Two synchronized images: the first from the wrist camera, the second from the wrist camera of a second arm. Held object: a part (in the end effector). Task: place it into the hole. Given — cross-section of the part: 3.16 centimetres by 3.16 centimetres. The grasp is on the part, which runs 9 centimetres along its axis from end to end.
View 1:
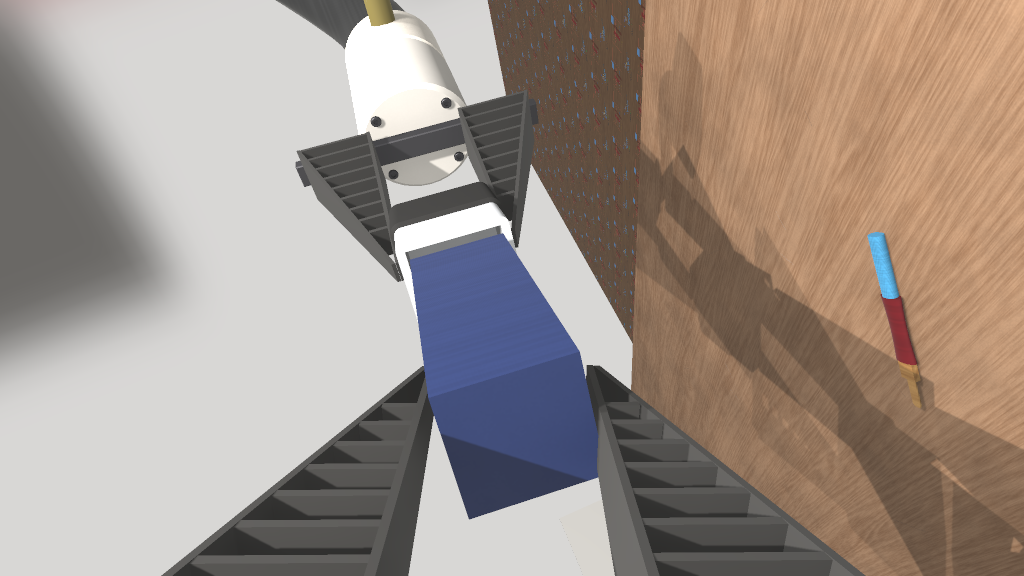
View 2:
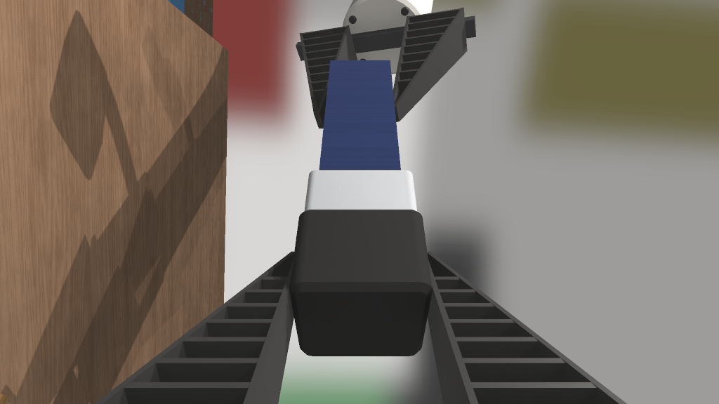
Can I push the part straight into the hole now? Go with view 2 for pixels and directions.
Yes. It's lined up and straight, so push it straight in.
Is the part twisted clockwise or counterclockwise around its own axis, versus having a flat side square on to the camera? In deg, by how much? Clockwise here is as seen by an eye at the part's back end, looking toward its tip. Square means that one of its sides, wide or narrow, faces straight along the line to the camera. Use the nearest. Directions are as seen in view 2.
0 deg
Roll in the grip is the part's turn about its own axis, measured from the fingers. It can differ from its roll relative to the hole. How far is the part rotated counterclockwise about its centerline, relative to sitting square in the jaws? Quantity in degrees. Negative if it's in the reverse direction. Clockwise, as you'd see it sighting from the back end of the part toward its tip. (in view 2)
13
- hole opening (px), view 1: (465, 283)
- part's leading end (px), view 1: (468, 289)
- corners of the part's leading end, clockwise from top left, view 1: (409, 259), (502, 233), (524, 317), (436, 343)
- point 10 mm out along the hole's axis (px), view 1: (469, 293)
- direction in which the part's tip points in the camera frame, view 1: [-0.19, -0.34, 0.92]
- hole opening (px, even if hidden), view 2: (360, 207)
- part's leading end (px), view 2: (360, 198)
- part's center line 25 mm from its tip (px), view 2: (360, 160)
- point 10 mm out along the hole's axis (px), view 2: (360, 190)
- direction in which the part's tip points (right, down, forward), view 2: [0.00, 0.69, -0.72]
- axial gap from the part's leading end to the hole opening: 0.55 cm
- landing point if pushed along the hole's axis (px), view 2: (360, 208)
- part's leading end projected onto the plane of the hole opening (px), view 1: (466, 284)
